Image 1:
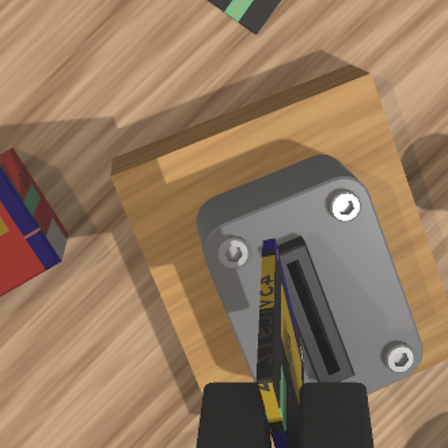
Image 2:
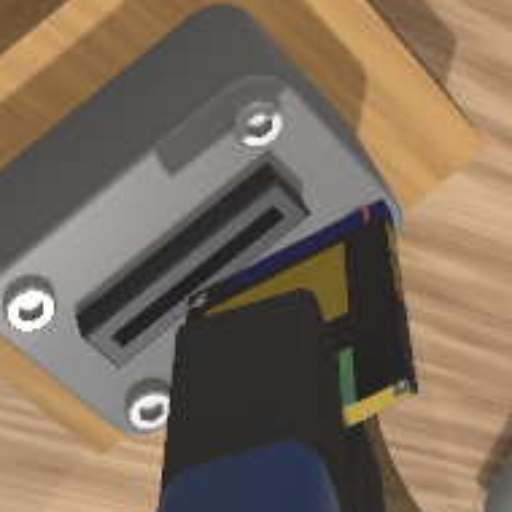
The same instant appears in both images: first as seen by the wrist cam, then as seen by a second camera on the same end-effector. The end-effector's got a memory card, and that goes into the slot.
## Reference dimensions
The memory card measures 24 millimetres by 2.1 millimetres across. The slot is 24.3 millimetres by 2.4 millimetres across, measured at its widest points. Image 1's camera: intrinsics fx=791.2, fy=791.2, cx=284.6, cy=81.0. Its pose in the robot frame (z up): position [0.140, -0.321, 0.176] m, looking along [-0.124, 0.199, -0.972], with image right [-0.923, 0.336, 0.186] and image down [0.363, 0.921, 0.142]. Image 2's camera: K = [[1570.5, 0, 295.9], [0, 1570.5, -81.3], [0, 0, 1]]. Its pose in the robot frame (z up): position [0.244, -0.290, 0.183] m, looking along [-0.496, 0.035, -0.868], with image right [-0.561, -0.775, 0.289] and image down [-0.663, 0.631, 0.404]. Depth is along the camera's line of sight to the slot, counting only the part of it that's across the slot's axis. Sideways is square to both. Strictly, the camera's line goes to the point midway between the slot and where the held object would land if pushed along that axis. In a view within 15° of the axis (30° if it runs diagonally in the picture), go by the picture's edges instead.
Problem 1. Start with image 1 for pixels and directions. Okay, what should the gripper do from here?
Swing the memory card's tail end 15.1° right and 8.2° closer to the camera, pivoting on its leading end. Roll it 7.2° counterclockwise, as seen from its tail end. Shift the memory card 3.2 mm right and 12.5 mm farther from the camera. Then guide it straight in.
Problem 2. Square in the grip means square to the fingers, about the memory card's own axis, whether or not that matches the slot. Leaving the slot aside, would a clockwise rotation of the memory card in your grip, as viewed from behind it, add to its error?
No
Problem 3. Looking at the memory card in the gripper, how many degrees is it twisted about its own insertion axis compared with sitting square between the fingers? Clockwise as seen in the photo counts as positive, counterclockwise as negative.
-11.5°
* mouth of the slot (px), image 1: [313, 318]
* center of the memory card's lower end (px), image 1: [283, 297]
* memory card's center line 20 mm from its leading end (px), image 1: [283, 383]
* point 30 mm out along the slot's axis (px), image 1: [357, 404]
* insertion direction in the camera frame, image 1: [-0.19, -0.14, 0.97]
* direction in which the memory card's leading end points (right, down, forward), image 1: [0.00, -0.37, 0.93]
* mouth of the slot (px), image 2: [197, 277]
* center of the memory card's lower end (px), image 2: [289, 254]
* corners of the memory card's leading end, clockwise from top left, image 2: [188, 295], [382, 196], [392, 211], [198, 310]
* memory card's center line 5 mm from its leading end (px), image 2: [289, 279]
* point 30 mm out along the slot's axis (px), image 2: [268, 459]
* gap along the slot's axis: 12.4 mm
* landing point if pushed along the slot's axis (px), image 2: [258, 190]
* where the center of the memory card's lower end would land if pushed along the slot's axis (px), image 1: [271, 270]
